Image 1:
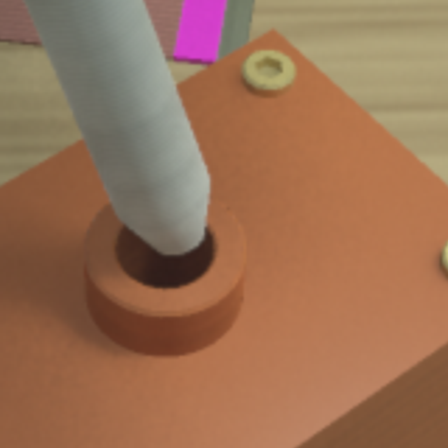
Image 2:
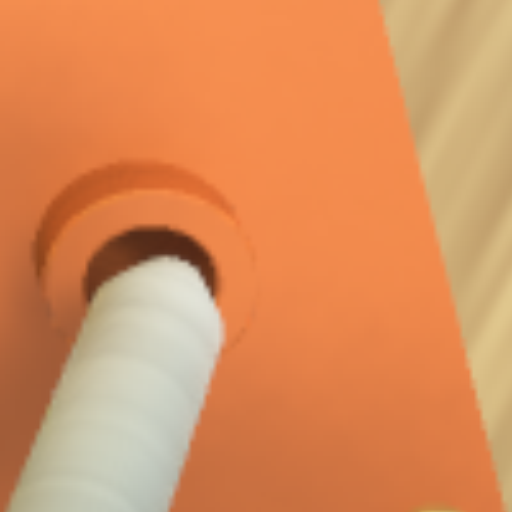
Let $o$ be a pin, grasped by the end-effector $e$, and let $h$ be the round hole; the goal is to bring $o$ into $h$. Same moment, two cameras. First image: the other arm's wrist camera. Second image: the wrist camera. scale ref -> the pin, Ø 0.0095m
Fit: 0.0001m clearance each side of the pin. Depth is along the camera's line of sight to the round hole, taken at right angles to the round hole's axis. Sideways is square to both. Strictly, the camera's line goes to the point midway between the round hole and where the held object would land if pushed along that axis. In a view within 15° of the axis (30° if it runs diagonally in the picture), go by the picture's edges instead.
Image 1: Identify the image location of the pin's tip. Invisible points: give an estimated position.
[179, 236]
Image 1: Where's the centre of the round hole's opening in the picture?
[165, 246]
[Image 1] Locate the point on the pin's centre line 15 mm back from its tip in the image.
[131, 119]
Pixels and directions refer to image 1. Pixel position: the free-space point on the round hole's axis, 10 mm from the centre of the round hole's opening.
[166, 183]
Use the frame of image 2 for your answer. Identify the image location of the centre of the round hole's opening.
[151, 286]
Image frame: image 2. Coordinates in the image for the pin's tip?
[169, 285]
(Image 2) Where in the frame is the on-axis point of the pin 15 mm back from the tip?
[131, 390]
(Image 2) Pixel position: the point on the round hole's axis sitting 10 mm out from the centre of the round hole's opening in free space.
[170, 333]
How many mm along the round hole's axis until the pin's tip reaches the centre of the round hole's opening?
2.3 mm
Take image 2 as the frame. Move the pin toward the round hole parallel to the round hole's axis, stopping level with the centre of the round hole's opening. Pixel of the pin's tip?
[165, 274]
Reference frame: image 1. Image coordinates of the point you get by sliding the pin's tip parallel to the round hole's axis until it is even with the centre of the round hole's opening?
[178, 250]
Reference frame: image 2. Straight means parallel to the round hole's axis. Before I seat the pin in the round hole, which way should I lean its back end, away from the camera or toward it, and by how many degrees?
Toward the camera, by 5 degrees.
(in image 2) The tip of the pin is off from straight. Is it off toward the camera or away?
toward
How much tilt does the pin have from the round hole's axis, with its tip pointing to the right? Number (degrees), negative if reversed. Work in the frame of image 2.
21
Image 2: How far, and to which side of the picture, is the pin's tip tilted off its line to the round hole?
21° to the right
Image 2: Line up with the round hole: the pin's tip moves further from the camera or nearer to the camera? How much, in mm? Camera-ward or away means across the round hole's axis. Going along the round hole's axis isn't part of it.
further, 0.6 mm
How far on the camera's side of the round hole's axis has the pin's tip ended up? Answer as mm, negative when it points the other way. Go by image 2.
0.6
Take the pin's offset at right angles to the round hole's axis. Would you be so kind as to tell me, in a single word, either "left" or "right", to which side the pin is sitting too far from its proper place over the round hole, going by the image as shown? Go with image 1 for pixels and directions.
right
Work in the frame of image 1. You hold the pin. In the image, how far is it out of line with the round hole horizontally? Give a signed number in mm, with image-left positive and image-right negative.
-1.3 mm
